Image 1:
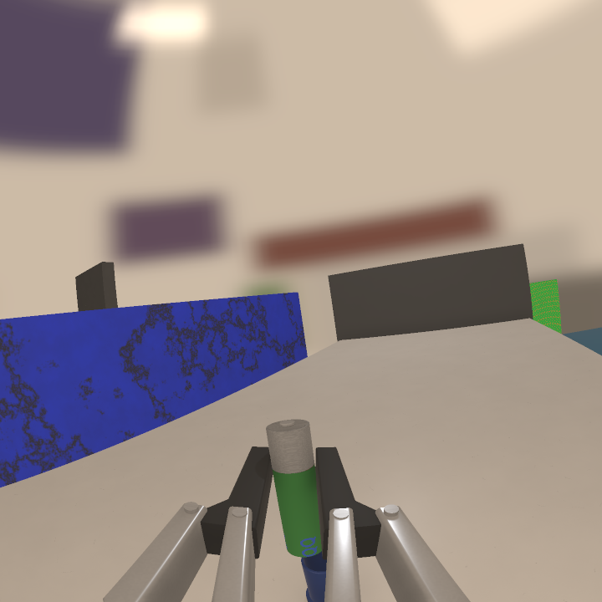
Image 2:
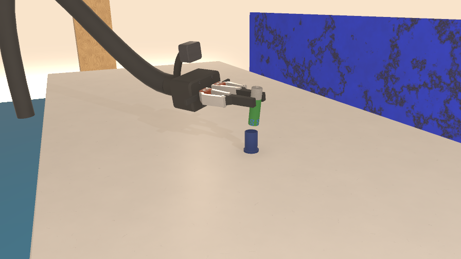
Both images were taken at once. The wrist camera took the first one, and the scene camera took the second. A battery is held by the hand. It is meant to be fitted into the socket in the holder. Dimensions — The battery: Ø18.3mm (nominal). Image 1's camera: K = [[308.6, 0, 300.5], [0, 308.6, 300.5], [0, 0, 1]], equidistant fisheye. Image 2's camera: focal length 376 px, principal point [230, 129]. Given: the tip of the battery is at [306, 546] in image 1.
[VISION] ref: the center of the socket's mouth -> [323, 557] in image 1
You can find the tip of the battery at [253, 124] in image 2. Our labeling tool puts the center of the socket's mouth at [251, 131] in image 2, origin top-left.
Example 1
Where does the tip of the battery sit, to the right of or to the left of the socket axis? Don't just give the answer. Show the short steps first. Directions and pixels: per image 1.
Lower end at [306, 546], socket at [323, 557]
Gap along the axis ≈ 10.7 mm
Pushed straight in, it lands at [309, 559]
Its miss has a component of 14.6 px to the left
Scale that way ≈ 2.05 px/mm
Offset = 14.6 / 2.05 = 7.1 mm
So: left
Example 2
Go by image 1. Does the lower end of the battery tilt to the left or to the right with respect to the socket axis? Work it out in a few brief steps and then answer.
Lower end at [306, 546]
50 mm back along its center line: [292, 457]
If it were straight, that would be at [288, 463]
The difference has a component of 4.0 px to the right
At about 2.41 px/mm, that's 4.0 / 2.41 = 1.7 mm
Its upper end leans asin(1.7 / 50) = 2° that way, so its lower end points to the left
So: left
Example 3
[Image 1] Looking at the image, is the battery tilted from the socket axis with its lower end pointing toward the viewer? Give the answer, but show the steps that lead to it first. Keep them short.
If it were straight, the battery would be seen about 45° from end-on
It's seen about 52° from end-on
Its upper end leans 52 - 45 = 7° away from the viewer, so its lower end points toward the viewer
So: yes
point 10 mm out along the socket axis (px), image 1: [321, 544]
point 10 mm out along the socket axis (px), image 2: [251, 125]
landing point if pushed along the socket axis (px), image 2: [253, 130]
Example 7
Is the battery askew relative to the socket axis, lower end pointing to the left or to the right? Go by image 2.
left
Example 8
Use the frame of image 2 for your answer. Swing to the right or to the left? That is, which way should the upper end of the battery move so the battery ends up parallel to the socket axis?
left
